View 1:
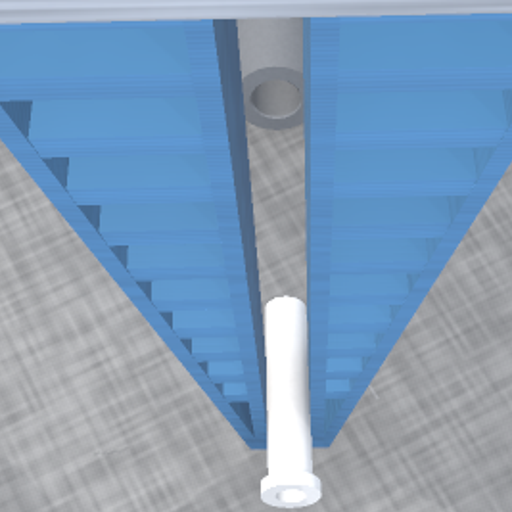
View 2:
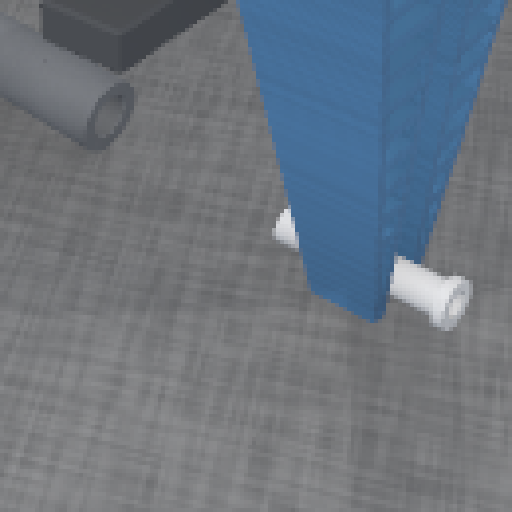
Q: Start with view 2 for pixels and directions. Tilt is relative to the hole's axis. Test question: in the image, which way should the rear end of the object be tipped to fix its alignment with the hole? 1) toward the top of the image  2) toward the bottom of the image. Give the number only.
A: 2
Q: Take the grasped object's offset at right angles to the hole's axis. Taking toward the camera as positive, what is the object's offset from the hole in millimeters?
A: -1 mm
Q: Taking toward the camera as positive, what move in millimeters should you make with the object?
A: 1 mm
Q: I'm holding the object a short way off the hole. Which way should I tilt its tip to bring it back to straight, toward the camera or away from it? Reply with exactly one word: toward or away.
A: toward
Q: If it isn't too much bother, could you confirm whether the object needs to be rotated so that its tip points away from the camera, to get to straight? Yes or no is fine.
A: No
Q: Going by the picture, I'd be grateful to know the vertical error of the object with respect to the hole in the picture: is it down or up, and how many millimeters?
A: Down, 1 mm
